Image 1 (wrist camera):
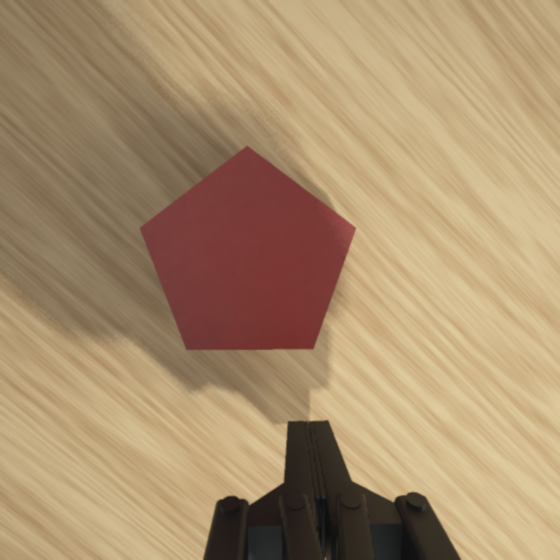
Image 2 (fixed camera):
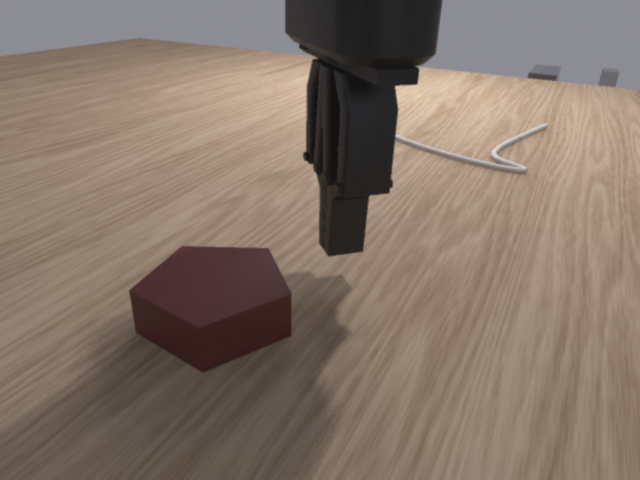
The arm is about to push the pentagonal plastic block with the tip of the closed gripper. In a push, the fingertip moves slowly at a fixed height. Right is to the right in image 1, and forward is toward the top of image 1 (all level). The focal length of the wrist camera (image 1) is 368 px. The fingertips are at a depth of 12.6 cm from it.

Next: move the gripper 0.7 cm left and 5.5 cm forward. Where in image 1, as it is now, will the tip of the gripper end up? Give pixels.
(288, 287)

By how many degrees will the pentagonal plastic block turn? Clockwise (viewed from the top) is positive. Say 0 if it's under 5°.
-11

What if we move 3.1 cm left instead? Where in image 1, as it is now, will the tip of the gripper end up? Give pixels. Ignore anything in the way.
(217, 445)

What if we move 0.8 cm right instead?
(330, 444)

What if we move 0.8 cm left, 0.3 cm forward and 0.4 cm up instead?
(284, 443)

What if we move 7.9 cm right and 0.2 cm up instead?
(541, 447)
